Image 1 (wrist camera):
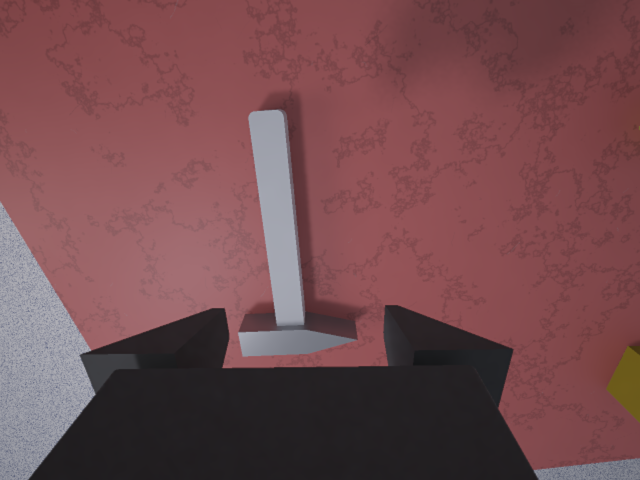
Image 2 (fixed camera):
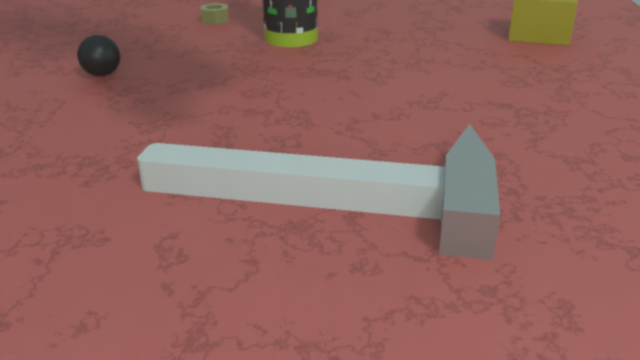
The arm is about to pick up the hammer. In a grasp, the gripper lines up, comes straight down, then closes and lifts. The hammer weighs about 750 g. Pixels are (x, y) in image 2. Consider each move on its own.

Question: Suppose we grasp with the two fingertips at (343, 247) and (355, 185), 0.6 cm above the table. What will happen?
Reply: A finger hits the hammer on the way in.

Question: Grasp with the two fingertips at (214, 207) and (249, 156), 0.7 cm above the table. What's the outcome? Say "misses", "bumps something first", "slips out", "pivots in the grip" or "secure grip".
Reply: pivots in the grip
